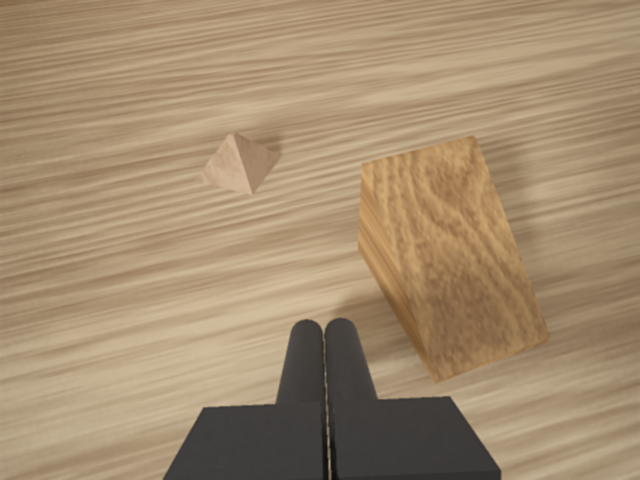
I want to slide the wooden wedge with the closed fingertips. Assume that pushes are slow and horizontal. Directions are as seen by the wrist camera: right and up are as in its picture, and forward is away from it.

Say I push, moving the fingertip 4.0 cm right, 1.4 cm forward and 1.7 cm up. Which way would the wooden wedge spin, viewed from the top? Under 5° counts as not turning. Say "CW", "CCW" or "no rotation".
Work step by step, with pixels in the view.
The push goes from (324, 347) to (430, 293).
In the view, it goes mostly right.
The center of mass is at (438, 247). Projected to the push's height, it's at (436, 253).
The push's line passes below the center of mass.
Pushing right, below the center of mass, turns it counterclockwise.
Answer: CCW

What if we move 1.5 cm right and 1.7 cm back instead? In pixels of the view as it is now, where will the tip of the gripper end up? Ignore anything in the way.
(372, 359)
